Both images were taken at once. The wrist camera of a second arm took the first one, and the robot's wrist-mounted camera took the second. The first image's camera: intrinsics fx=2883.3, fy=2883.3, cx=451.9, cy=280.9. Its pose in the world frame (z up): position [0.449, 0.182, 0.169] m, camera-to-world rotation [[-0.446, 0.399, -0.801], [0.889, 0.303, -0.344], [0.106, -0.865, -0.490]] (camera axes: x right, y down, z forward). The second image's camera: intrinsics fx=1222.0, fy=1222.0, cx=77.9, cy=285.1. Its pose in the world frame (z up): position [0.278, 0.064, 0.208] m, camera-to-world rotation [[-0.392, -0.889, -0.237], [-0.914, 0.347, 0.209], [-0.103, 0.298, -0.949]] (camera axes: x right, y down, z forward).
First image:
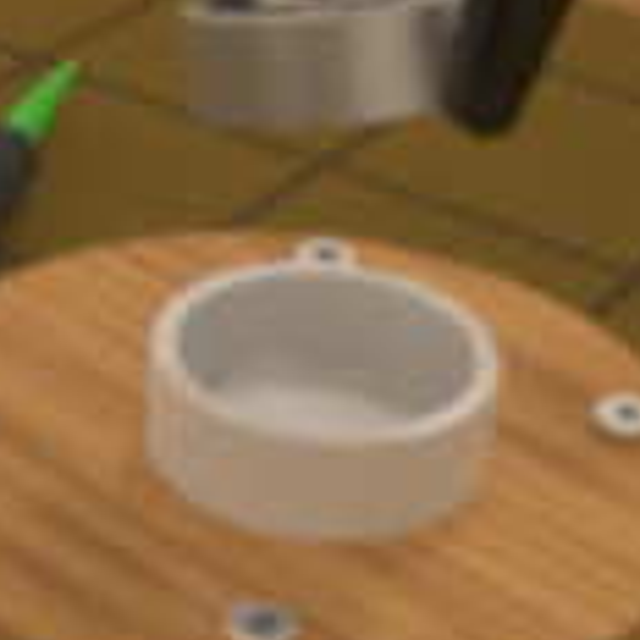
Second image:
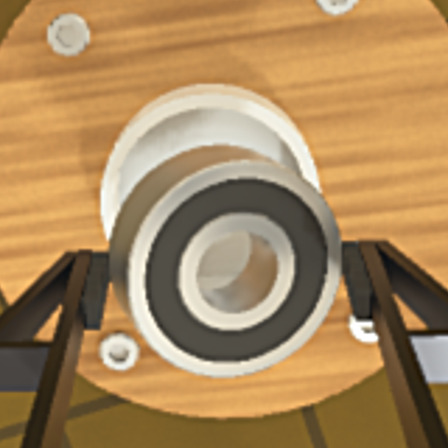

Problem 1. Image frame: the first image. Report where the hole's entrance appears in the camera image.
[327, 348]

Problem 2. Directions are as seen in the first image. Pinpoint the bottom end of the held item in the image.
[348, 94]

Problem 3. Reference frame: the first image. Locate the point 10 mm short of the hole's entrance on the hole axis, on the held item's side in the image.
[336, 256]

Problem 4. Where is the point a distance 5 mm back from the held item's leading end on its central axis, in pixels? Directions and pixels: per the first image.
[342, 39]

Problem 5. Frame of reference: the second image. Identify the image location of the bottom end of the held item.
[212, 250]

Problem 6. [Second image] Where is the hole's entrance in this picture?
[209, 203]

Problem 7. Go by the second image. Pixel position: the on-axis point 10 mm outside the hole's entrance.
[209, 219]

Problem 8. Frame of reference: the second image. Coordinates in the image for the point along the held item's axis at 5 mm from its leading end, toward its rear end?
[225, 261]

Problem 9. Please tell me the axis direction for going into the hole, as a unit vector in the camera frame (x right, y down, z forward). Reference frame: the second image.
[0.10, -0.30, 0.95]

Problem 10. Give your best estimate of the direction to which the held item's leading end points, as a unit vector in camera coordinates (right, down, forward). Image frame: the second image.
[-0.23, -0.31, 0.92]

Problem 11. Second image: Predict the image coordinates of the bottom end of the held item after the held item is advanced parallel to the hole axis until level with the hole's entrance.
[211, 202]

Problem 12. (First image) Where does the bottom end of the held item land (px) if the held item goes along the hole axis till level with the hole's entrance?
[323, 346]

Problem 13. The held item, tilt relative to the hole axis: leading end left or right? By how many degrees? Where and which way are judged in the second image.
19° left

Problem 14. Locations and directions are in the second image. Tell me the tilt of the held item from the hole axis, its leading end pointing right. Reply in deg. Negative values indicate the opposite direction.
-19

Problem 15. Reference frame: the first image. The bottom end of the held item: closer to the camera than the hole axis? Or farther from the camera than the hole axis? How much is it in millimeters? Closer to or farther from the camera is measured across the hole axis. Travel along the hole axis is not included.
0.2 mm farther
